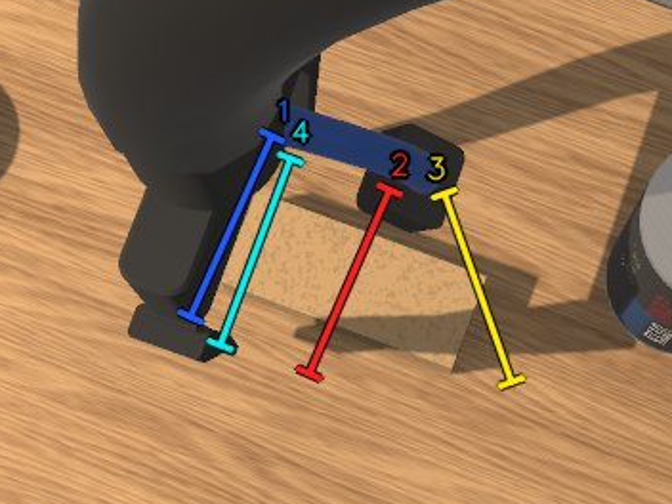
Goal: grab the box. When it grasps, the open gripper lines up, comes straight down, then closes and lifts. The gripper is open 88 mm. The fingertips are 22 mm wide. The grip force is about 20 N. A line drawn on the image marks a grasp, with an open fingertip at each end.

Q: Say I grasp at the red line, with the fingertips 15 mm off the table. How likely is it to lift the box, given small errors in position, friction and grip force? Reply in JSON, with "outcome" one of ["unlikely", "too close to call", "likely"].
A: {"outcome": "likely"}
